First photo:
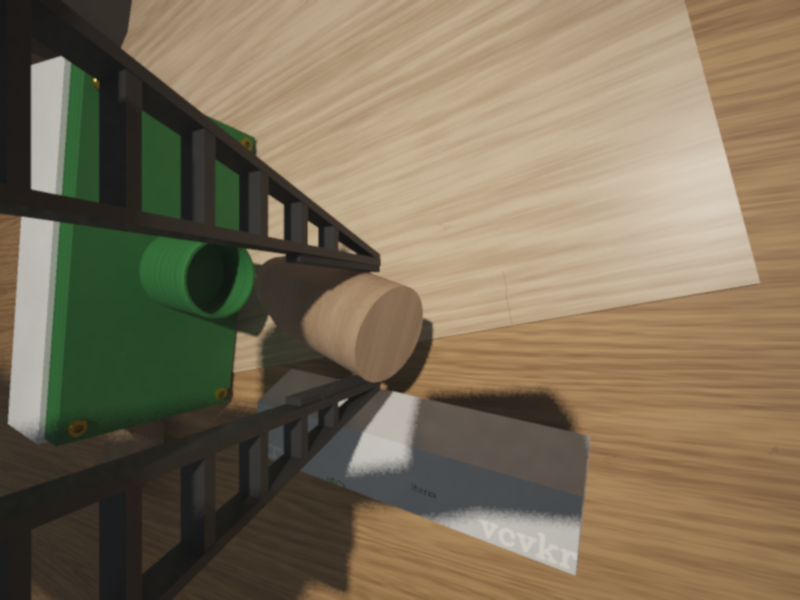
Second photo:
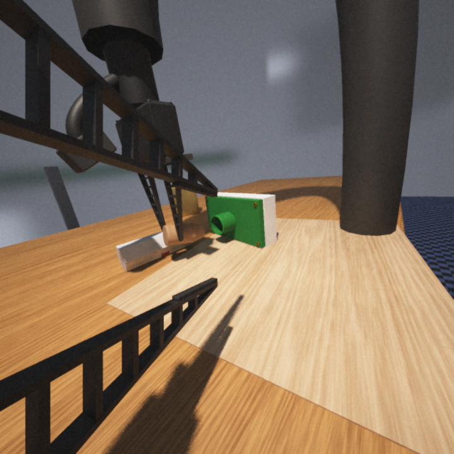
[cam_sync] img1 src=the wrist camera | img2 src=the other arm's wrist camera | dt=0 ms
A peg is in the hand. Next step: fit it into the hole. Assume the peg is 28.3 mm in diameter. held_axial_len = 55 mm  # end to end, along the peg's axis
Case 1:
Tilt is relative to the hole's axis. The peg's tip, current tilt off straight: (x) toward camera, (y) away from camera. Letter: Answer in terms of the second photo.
x

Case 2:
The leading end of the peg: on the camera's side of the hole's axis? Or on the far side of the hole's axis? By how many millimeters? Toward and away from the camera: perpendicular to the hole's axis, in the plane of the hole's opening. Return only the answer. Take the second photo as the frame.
camera's side, 2 mm

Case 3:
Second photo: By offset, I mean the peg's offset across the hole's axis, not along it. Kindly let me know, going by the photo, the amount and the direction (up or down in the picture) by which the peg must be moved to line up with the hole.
Up, 1 mm

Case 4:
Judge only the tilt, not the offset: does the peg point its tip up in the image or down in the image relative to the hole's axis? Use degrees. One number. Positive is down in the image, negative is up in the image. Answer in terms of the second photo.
11.5

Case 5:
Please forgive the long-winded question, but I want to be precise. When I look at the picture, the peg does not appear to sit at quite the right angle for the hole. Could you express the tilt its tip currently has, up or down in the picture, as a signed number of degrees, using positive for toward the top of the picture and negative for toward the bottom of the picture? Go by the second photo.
-11.5°
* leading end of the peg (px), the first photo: x=276, y=281
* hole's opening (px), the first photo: x=222, y=278
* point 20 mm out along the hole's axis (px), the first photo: x=258, y=284
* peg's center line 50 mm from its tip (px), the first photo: x=378, y=328
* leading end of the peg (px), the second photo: x=202, y=231
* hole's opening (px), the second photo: x=216, y=225
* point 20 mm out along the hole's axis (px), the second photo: x=206, y=229
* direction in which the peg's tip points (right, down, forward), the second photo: [0.86, -0.11, 0.50]
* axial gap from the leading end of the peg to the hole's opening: 29 mm
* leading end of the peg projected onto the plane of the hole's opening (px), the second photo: x=217, y=225
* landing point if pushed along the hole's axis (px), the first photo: x=223, y=272
